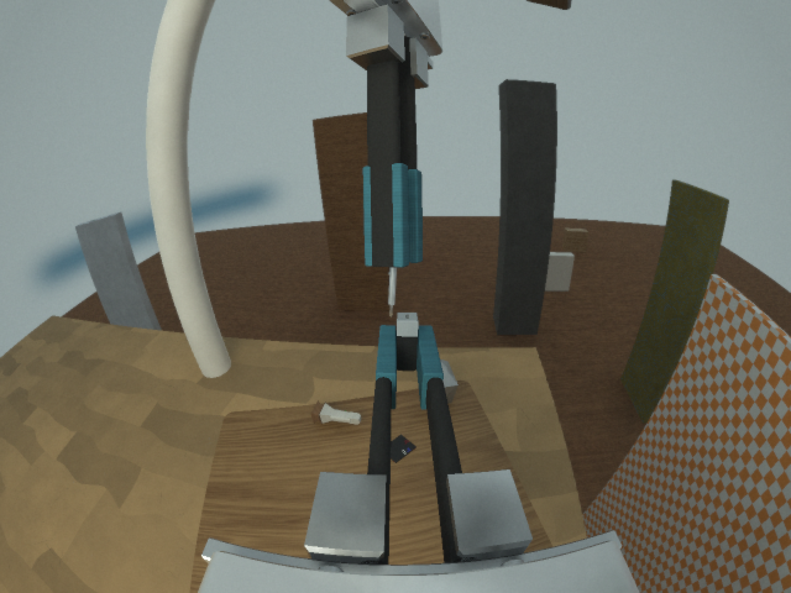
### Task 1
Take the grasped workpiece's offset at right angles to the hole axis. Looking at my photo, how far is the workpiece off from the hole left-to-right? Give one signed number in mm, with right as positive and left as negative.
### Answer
-7.4 mm

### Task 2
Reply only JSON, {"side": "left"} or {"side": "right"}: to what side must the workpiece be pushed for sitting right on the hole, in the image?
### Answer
{"side": "right"}

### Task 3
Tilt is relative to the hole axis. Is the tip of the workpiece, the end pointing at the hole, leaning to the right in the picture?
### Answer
No

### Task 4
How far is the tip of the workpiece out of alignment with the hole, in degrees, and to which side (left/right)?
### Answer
2 degrees, left
